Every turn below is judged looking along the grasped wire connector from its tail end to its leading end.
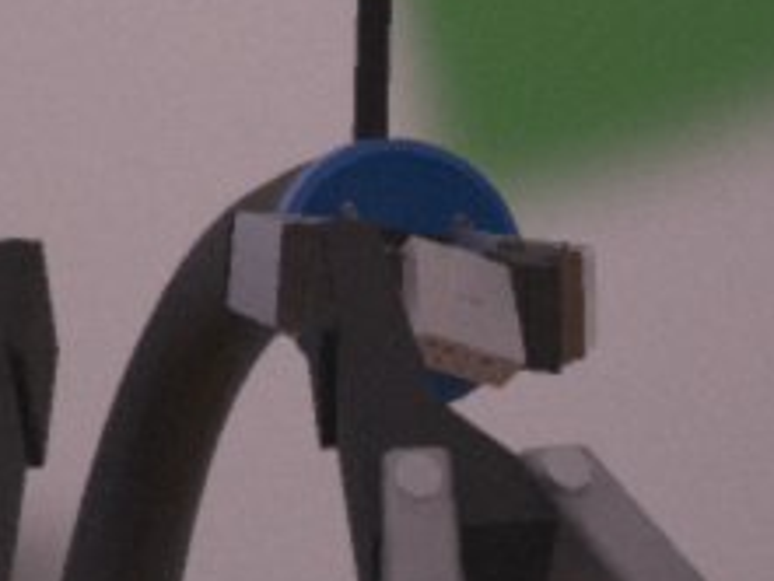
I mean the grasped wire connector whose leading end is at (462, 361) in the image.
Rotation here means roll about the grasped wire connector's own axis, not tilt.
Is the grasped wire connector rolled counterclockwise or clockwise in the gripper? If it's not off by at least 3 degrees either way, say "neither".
Counterclockwise
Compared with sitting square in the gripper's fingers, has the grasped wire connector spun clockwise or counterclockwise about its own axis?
Counterclockwise
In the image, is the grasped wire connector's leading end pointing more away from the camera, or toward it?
Toward
